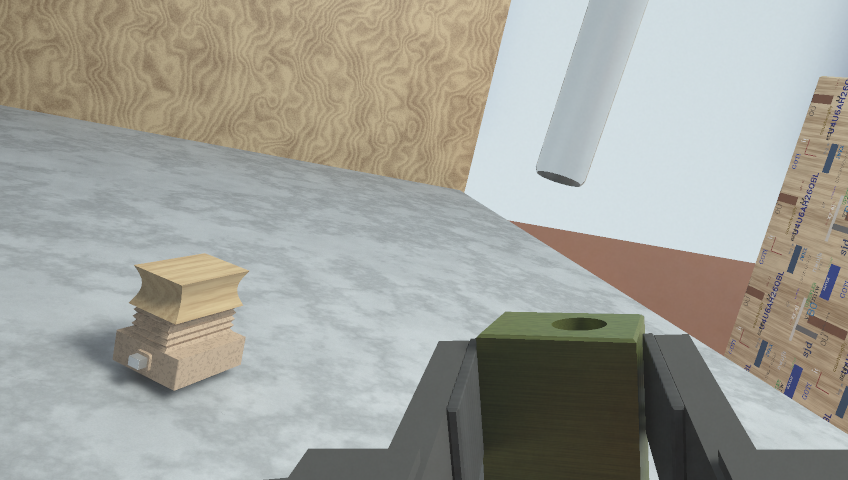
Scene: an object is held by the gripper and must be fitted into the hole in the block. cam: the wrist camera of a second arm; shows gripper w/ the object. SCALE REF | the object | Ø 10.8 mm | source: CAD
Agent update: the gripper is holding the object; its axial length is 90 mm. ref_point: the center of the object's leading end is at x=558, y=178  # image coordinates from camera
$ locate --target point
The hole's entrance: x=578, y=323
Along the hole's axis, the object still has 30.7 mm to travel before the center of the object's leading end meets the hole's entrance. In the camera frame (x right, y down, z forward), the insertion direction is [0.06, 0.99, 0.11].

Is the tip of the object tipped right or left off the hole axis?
Left

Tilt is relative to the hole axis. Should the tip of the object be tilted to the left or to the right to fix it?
The tip should be tilted to the right.

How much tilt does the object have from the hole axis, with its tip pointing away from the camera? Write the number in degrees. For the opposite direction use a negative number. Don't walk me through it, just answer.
+9

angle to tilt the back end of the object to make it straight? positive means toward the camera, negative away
-9°

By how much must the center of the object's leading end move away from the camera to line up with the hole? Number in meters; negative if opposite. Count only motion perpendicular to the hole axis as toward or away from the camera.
-0.0017

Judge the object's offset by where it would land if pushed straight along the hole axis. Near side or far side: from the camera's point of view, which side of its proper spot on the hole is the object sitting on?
Far side

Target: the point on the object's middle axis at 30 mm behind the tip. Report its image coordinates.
x=607, y=34

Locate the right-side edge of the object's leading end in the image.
x=581, y=185

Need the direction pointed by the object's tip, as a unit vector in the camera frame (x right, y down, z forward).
[-0.26, 0.91, 0.31]

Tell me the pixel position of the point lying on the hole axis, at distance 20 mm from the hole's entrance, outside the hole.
x=575, y=229

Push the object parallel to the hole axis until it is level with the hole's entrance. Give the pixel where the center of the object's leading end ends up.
x=565, y=322

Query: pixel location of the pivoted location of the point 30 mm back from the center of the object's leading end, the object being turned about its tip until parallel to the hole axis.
x=552, y=32

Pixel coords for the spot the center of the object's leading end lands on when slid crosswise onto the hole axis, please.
x=573, y=178
